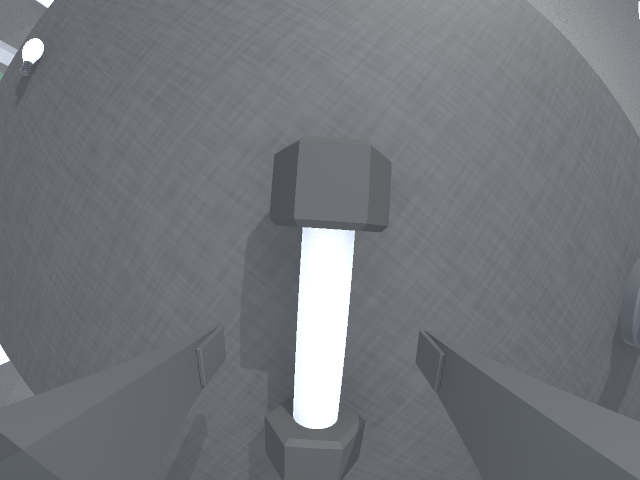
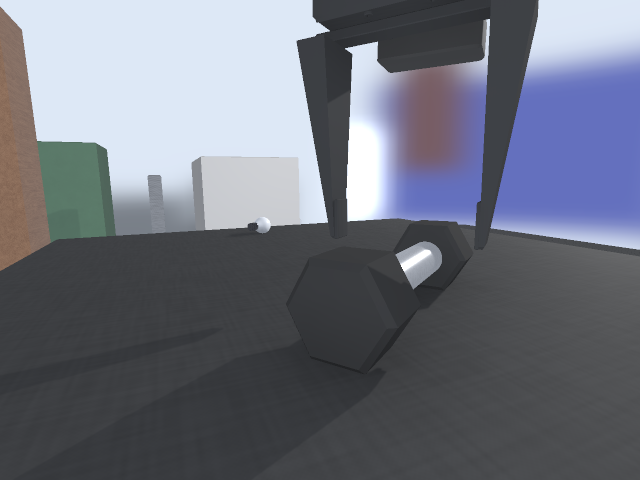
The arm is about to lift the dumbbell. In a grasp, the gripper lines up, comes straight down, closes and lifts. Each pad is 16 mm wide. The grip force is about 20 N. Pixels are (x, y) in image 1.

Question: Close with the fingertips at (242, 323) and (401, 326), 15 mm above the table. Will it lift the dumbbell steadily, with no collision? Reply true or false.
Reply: true
